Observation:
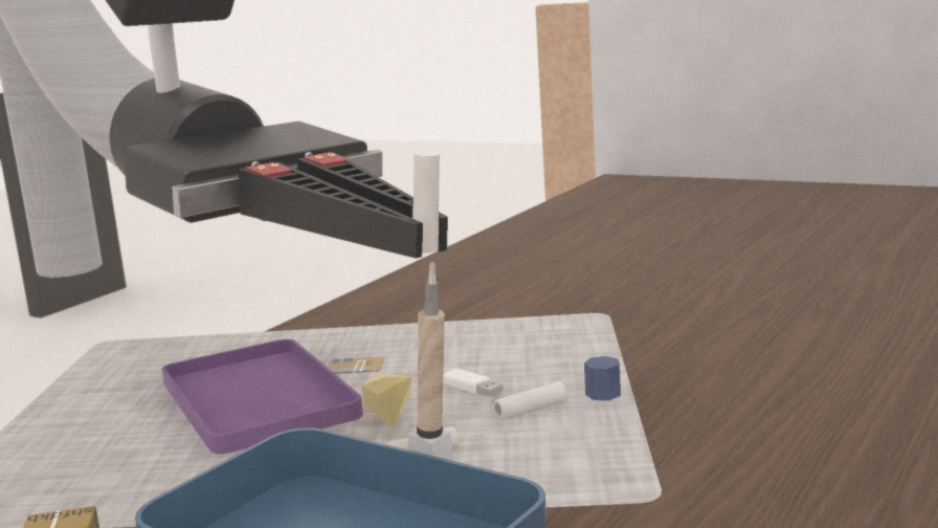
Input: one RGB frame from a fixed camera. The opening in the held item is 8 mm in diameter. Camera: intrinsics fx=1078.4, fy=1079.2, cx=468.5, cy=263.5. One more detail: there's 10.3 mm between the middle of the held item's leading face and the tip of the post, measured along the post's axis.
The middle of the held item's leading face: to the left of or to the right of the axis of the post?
Left
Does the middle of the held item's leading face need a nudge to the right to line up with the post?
Yes
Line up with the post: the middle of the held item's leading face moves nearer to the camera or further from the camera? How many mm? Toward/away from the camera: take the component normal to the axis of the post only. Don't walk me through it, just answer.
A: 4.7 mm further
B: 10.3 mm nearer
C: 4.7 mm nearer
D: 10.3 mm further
D
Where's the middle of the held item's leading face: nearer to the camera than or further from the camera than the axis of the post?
Nearer
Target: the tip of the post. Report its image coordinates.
(432, 262)
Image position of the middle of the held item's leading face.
(425, 249)
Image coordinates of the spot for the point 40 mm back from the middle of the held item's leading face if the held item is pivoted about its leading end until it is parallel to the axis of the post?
(426, 166)
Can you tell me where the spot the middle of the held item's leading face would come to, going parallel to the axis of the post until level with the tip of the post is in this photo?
(425, 269)
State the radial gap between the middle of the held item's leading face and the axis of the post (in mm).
10.9 mm
